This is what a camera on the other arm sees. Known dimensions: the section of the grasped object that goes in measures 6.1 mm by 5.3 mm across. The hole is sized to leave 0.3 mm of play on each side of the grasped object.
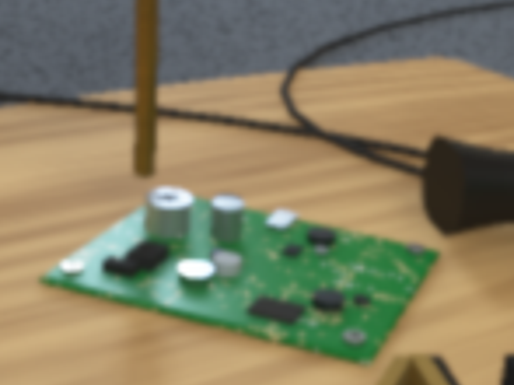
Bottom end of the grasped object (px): [144, 174]
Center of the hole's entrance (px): [168, 197]
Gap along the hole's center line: 2.6 mm
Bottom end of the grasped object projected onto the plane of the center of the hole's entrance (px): [144, 183]

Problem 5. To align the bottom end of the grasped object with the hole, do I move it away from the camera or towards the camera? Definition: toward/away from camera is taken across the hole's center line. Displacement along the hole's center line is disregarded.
Towards

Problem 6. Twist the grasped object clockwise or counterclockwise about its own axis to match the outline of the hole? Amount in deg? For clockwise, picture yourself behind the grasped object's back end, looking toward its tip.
Can't tell exactly from this view: somewhere between 44 deg clockwise and 24 deg counterclockwise. I'd look again from closer, or from another side.

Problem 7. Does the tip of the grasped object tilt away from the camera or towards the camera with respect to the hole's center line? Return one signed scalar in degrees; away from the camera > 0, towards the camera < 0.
4

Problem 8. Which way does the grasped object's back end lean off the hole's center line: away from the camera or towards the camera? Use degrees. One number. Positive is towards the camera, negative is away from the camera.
4
